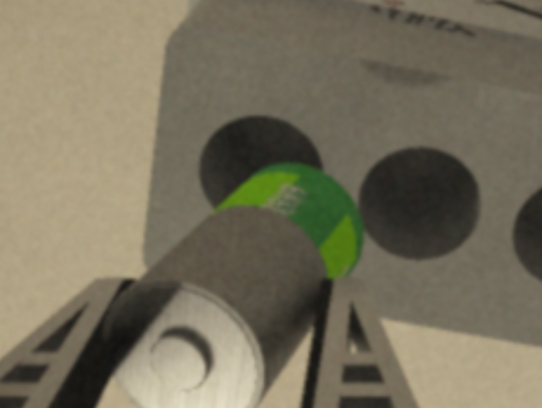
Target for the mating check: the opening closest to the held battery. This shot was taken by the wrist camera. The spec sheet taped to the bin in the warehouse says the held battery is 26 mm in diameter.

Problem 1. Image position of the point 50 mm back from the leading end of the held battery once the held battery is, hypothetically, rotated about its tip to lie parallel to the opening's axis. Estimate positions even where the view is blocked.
(265, 371)

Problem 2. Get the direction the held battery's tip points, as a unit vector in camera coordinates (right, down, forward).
[0.25, -0.38, 0.89]

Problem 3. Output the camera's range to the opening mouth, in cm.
22.4 cm

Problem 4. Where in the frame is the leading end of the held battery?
(298, 227)

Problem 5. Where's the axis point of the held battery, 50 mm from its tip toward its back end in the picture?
(181, 359)

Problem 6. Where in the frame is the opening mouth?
(261, 174)

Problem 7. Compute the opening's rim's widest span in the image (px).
126 px

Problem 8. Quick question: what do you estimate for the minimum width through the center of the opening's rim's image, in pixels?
114 px

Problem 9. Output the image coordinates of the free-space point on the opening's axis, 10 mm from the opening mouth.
(255, 193)

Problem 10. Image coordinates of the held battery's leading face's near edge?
(316, 167)

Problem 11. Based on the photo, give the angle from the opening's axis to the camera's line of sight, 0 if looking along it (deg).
23.4°

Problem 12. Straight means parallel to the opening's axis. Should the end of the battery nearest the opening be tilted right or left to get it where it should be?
left

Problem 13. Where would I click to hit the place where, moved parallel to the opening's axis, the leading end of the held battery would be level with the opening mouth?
(310, 176)

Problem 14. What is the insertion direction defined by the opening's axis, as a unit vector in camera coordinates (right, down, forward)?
[0.00, -0.41, 0.91]
